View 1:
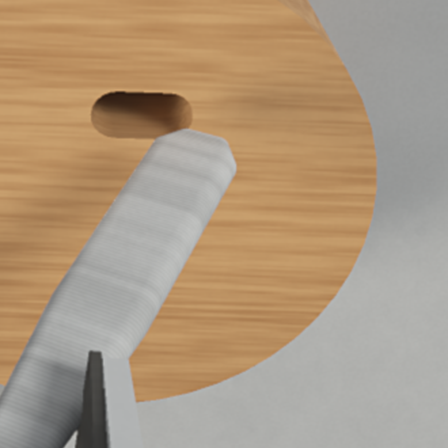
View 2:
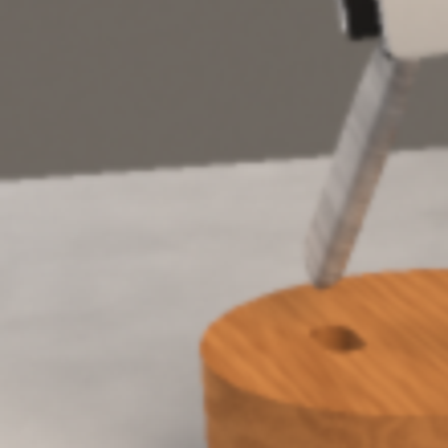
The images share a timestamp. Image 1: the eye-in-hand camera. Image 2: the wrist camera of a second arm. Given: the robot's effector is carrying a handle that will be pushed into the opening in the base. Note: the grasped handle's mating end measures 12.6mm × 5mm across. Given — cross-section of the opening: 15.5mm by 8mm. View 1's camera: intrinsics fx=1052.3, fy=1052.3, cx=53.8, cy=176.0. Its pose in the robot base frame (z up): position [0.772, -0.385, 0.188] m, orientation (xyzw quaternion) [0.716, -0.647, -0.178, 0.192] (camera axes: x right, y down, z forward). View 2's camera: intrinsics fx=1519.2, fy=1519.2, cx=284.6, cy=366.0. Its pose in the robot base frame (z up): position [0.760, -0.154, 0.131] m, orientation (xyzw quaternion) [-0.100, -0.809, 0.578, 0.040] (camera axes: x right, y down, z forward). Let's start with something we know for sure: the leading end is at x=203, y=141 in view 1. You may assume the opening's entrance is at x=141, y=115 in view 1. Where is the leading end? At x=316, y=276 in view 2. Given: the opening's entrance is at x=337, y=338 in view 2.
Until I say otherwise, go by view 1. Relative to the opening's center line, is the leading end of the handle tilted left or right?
right

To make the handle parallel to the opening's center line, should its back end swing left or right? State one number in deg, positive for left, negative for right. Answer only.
-28.2
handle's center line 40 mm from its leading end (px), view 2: x=384, y=91
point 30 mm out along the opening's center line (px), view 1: x=157, y=223

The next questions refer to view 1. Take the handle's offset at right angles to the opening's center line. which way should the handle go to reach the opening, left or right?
left

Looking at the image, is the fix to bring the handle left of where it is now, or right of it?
The fix is to bring it left.
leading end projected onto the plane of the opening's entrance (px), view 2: x=318, y=326
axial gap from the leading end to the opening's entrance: 9.5 mm

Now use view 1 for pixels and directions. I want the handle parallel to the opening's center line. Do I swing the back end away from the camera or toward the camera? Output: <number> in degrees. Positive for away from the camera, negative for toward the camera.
-5.3

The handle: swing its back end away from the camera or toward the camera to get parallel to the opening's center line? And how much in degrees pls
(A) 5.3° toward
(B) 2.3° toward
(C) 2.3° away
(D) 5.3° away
A
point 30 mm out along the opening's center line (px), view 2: x=330, y=172
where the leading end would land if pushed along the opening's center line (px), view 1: x=196, y=111
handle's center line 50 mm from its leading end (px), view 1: x=45, y=401

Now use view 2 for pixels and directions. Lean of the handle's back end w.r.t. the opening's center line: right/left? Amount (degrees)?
right, 18.4°
